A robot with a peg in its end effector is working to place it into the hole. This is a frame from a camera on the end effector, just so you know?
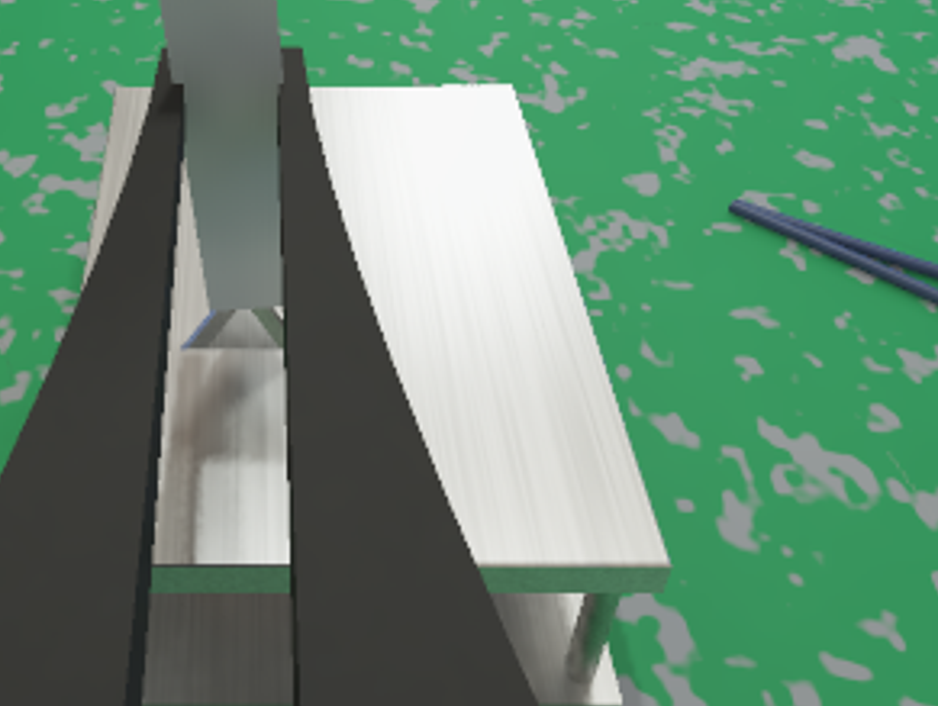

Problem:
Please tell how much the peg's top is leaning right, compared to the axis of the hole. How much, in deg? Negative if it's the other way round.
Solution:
-5
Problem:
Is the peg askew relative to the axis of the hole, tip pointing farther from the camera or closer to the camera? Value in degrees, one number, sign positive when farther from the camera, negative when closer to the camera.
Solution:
0
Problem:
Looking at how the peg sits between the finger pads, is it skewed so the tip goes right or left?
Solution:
right
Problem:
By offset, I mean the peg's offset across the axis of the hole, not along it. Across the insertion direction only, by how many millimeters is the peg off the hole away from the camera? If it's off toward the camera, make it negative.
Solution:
-2.6 mm
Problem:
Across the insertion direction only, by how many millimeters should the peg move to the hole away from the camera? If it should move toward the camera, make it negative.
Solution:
+2.6 mm
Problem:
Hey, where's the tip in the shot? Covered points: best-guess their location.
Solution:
[257, 292]
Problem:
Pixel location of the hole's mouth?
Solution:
[243, 321]
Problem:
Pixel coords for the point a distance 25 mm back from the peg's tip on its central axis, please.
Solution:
[242, 178]
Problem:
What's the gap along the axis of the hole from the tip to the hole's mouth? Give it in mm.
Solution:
9.7 mm
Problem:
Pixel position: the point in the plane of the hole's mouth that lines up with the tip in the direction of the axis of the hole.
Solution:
[257, 333]
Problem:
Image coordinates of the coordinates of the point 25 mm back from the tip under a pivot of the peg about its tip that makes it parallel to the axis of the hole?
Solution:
[257, 177]
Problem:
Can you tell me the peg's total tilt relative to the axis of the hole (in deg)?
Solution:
5
